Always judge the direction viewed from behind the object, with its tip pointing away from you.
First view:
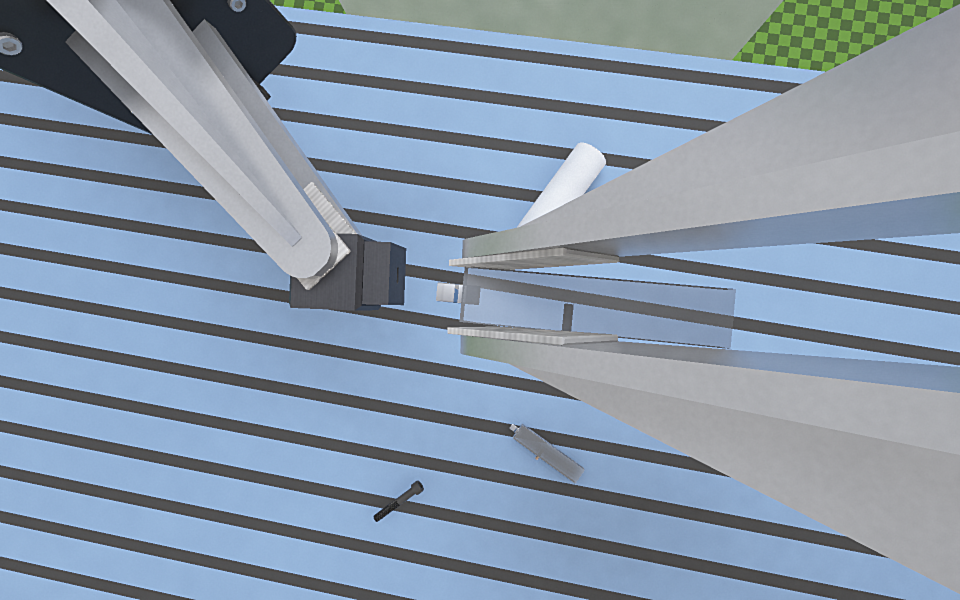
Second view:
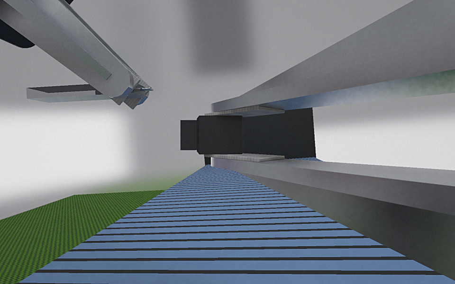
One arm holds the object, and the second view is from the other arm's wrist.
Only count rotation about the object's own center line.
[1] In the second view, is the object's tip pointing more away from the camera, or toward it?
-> toward

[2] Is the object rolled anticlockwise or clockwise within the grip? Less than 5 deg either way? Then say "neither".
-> neither
